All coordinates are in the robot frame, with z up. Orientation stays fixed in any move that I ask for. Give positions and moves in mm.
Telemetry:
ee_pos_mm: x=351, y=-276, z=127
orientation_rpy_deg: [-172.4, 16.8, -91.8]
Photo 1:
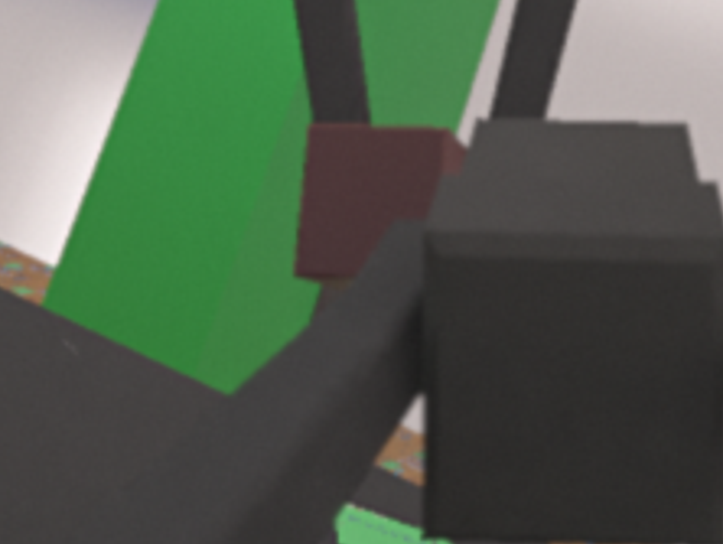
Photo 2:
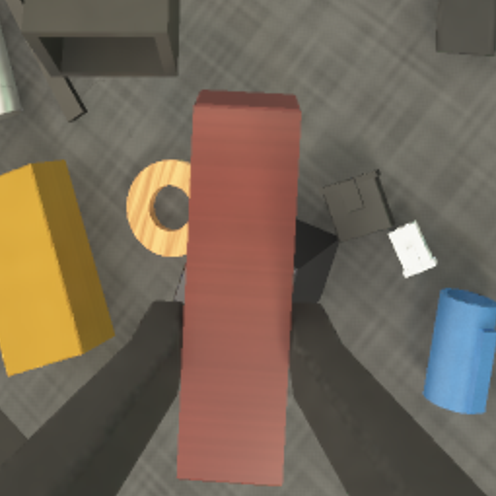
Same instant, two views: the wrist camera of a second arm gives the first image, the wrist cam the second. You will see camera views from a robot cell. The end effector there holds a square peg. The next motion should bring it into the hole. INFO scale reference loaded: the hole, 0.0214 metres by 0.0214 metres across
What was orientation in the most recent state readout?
[-172.4, 16.8, -91.8]
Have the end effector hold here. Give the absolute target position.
x=351, y=-276, z=127
